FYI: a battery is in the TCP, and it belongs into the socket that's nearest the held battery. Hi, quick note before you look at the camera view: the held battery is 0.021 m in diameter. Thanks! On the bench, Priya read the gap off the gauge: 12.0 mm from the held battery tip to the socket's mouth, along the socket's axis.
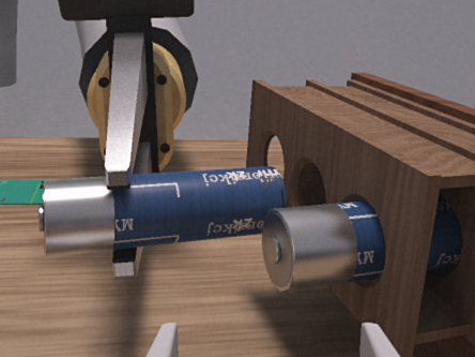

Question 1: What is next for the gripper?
It's lined up and straight, so guide it straight in.
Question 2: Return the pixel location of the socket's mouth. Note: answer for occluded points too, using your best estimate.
(307, 195)
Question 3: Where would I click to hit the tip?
(274, 198)
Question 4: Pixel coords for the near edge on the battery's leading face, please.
(287, 197)
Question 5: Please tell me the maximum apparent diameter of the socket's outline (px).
66 px
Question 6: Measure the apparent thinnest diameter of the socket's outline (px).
29 px
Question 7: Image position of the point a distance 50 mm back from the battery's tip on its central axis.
(116, 212)
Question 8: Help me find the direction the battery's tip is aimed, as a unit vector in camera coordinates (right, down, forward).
[0.94, -0.01, 0.35]
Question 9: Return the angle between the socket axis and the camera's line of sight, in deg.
63°
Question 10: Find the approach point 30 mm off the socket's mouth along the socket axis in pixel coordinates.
(221, 202)
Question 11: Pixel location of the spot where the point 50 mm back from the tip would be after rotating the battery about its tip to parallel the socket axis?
(116, 211)
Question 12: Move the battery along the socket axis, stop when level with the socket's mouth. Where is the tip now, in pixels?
(307, 196)
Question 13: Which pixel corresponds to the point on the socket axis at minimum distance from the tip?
(273, 198)
